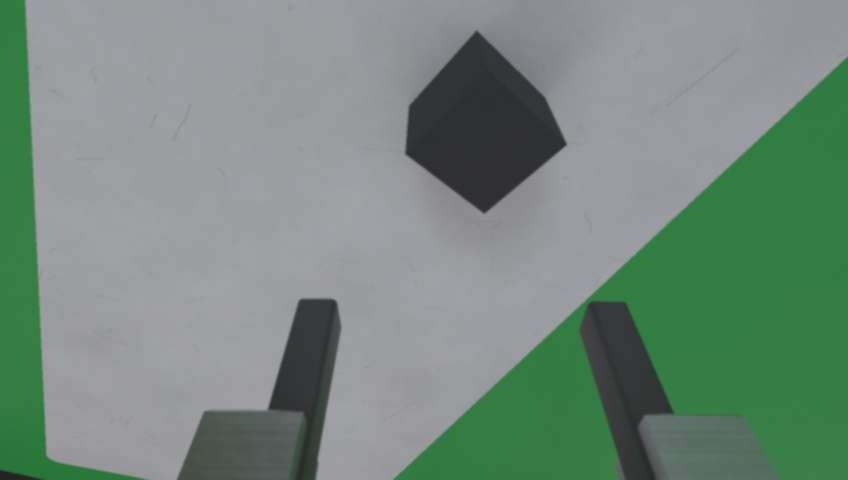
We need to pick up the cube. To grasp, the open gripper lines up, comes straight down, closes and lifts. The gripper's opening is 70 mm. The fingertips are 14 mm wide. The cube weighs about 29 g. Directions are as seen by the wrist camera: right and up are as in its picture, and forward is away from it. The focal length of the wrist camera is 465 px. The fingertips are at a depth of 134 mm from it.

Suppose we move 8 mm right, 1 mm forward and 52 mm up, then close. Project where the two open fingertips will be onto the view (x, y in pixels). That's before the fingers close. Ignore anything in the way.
[366, 135] and [608, 137]

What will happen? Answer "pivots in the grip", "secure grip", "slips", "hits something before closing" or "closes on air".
secure grip

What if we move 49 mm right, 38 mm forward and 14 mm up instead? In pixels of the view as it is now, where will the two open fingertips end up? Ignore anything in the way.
[492, 258] and [681, 260]

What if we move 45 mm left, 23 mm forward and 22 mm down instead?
[218, 368] and [425, 370]
